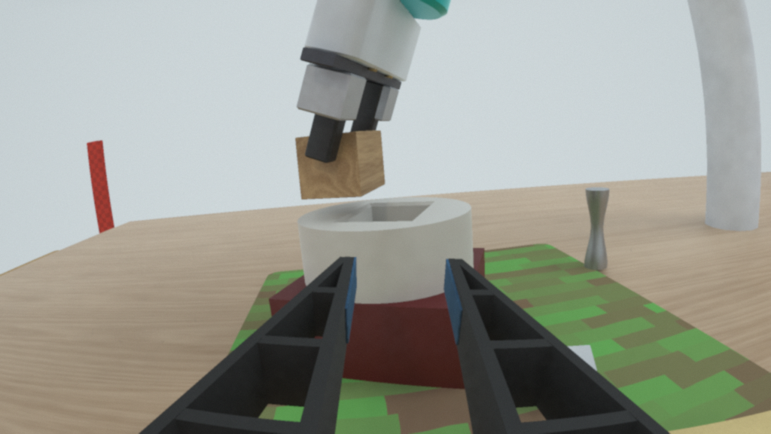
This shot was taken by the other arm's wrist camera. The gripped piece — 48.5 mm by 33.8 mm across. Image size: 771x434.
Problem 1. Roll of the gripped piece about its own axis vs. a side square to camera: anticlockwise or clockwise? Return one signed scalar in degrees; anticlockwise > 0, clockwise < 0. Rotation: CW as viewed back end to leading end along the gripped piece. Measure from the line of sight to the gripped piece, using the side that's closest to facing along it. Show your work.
Across its leading end, its midline runs from x=318, y=192 to x=374, y=190
Square to the camera, that would run from x=316, y=194 to x=375, y=188
So it's rolled about 20° clockwise
So: -20

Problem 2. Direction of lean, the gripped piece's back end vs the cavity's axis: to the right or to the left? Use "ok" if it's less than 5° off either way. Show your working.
Leading end at x=346, y=191
20 mm back along its center line: x=342, y=156
If it were straight, that would be at x=342, y=156
The difference has a component of 0.0 px to the right
At about 1.77 px/mm, that's 0.0 / 1.77 = 0.0 mm
Its back end leans asin(0.0 / 20) = 0° that way
So: ok

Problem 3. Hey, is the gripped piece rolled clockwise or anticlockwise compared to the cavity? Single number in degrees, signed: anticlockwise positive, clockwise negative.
3

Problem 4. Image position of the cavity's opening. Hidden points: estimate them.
x=387, y=210

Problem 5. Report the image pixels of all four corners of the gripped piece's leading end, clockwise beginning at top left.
x=301, y=199, x=333, y=187, x=385, y=184, x=361, y=197

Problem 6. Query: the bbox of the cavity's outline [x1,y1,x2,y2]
[337, 201, 431, 221]

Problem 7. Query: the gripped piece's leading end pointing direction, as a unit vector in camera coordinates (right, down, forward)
[0.08, 0.98, 0.19]

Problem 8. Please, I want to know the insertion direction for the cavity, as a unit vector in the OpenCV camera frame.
[0.08, 0.98, 0.19]

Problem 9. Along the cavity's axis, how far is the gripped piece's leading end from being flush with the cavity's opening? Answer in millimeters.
11.8 mm

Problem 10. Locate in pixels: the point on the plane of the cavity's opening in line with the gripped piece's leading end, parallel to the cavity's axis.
x=348, y=211

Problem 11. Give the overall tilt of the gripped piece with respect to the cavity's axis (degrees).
0
